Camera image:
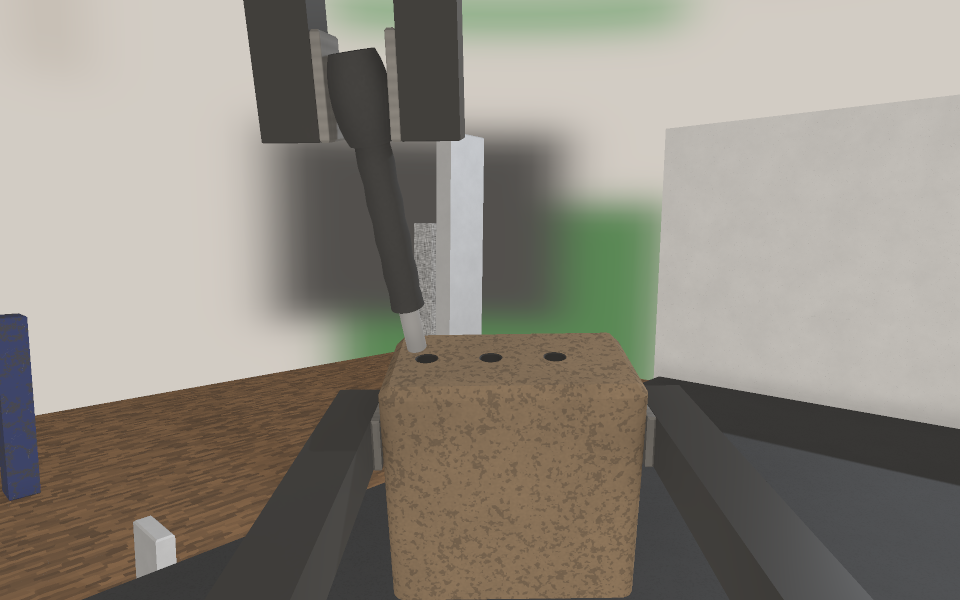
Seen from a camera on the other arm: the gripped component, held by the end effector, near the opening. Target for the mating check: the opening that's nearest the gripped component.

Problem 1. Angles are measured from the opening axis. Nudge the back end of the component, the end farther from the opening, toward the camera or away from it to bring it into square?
Away from it

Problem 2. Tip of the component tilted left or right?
Right

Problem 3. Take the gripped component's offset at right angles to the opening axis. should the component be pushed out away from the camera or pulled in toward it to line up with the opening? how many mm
pushed out away from the camera, 3.5 mm

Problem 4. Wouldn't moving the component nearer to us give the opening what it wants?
No

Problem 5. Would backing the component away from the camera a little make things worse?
No

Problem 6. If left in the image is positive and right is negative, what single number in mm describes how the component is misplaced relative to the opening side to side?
+2.2 mm

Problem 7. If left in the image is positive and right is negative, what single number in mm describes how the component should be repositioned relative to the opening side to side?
-2.2 mm
